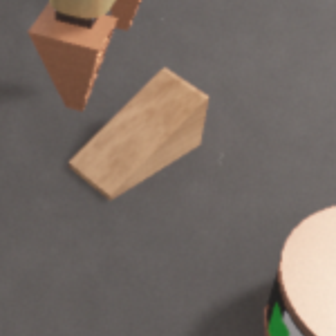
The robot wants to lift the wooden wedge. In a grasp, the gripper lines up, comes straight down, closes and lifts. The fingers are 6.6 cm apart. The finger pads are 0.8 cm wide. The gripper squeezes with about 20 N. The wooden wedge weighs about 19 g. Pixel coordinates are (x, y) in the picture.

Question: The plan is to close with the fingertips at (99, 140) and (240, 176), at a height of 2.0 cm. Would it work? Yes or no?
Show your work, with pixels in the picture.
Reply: Way in: clear.
Between the pads: nothing. They close 0.7 cm short of it.
Answer: No
